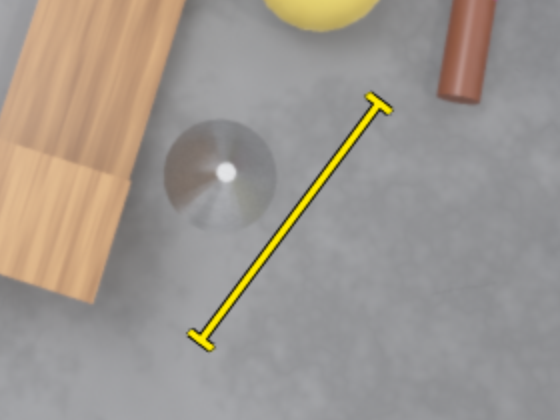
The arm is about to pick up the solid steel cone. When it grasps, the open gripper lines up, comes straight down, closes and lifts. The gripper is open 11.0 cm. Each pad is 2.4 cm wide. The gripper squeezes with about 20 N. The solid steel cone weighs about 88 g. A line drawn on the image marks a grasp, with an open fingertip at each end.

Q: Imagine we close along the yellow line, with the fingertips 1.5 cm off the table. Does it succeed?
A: No.
